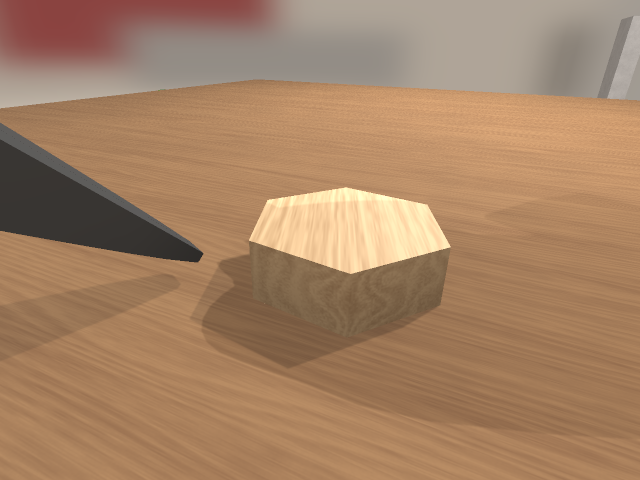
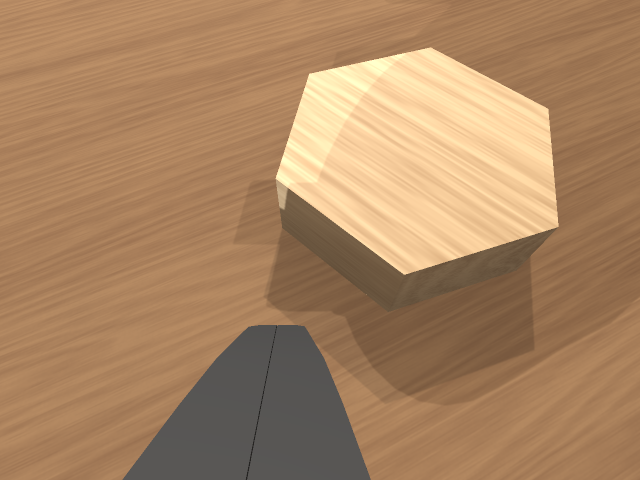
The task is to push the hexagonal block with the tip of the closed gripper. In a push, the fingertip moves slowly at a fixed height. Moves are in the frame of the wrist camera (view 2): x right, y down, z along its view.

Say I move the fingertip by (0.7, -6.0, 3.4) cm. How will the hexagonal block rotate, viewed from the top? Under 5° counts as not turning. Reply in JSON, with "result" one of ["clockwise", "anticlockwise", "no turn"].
{"result": "clockwise"}

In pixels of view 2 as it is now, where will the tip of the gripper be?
(307, 135)

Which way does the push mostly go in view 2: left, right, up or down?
up
